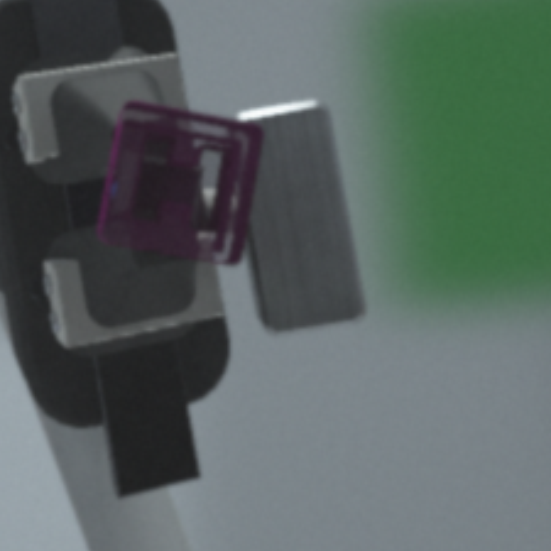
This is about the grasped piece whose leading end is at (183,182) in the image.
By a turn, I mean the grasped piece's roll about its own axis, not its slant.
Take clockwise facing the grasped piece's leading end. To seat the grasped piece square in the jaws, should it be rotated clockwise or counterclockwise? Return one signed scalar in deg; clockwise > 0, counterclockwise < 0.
-20.6
